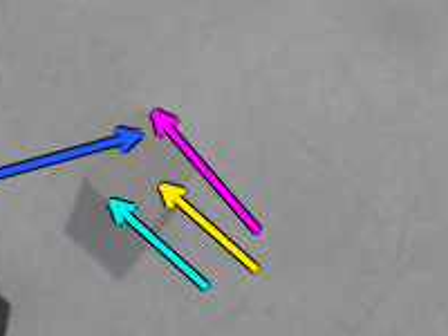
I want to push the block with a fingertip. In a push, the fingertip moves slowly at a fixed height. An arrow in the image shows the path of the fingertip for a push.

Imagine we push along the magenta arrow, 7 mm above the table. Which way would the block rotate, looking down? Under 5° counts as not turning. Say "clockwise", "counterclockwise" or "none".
counterclockwise
